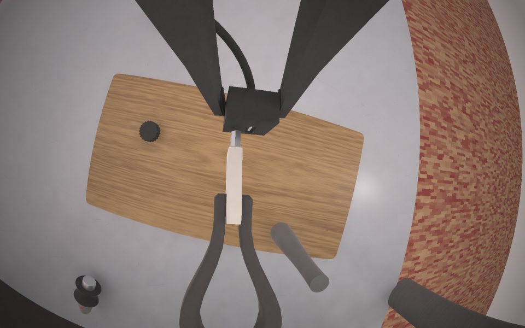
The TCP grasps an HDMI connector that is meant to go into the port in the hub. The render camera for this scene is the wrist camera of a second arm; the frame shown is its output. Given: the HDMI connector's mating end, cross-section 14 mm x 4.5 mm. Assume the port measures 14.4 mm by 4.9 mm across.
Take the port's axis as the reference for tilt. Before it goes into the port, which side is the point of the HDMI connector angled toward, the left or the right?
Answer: It's angled toward the left.

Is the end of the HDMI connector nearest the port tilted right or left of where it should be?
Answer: left

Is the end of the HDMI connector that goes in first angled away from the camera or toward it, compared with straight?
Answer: away

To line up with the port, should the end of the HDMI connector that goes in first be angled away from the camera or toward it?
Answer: toward

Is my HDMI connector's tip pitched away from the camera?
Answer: Yes.

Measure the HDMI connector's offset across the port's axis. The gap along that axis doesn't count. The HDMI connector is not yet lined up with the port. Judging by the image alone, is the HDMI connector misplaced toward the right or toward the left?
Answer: Toward the left

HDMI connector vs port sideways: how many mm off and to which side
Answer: 8 mm, left

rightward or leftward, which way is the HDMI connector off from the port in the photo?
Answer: leftward
